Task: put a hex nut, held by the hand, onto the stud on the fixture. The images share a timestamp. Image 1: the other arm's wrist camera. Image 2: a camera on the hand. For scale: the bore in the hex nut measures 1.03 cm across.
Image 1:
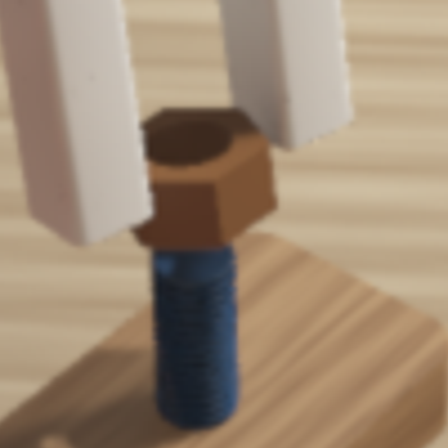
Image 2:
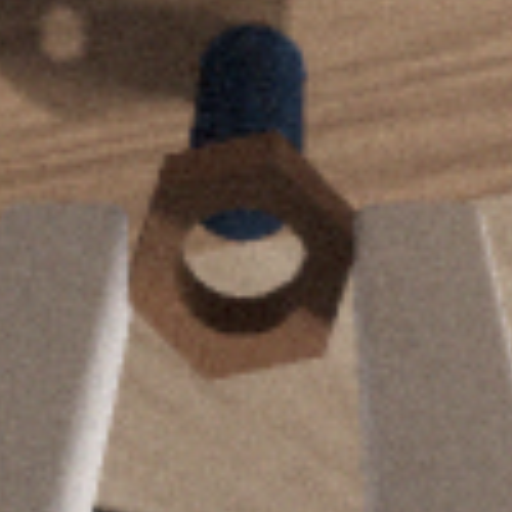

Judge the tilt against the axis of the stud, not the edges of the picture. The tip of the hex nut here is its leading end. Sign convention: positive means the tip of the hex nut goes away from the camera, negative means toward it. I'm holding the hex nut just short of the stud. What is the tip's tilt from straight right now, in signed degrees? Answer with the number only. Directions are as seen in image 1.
-9

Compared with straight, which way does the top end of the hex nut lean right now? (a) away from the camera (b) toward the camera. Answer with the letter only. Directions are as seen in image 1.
a

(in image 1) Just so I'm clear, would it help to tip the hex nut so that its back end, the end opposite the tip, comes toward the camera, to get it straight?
Yes

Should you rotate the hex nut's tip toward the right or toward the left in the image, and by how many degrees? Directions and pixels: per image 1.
Toward the left, 5°

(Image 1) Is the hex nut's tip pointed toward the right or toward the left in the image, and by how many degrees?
Toward the right, 5°
